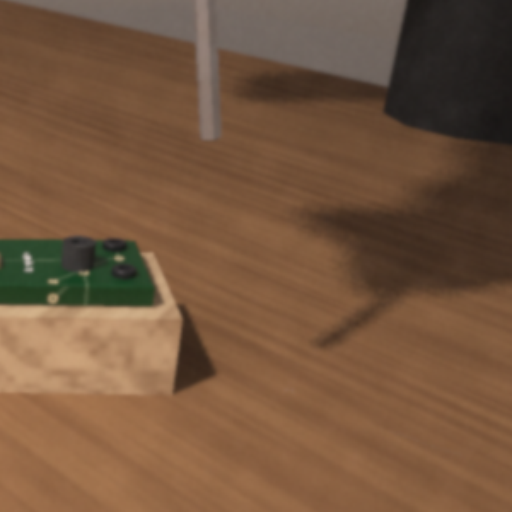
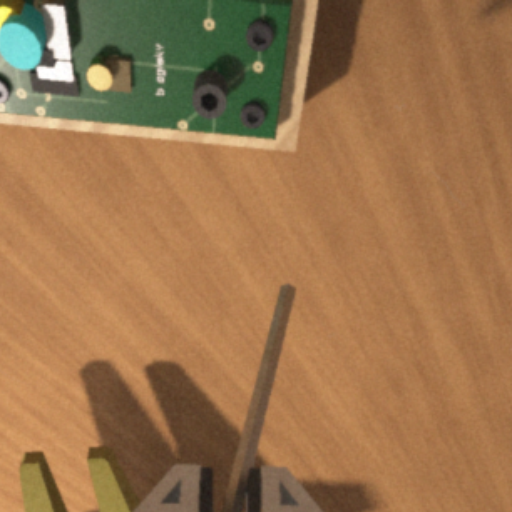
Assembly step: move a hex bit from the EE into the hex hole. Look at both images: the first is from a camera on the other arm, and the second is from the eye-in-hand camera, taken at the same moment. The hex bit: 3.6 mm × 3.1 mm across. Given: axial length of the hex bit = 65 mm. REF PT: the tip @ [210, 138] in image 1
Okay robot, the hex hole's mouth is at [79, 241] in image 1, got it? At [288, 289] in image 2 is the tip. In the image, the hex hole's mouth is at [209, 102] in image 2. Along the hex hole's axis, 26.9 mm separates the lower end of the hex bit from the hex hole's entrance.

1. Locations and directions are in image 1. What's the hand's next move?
Tilt the hex bit's back end 10° right, pivoting on its tip. Turn it 3° clockwise, as seen from its back end. Shift the hex bit 21.9 mm left and 18.0 mm to the far side. Then guide it straight in.
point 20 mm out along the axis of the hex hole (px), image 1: [87, 143]
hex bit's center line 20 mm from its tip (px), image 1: [205, 16]
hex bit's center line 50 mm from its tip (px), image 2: [238, 487]
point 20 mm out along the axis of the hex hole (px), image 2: [203, 163]
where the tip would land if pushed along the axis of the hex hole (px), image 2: [287, 206]
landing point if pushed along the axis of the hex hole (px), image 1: [190, 283]

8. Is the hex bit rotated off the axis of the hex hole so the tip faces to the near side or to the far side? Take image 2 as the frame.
far side
